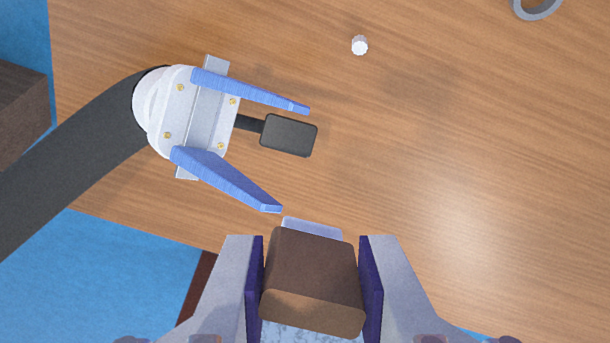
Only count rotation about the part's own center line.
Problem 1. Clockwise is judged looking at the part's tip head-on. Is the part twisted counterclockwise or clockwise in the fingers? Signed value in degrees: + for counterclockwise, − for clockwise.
15
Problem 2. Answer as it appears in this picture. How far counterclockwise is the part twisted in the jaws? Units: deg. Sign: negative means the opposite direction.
-15
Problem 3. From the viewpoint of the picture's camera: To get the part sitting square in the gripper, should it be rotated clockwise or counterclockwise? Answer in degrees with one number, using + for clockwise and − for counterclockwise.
-15
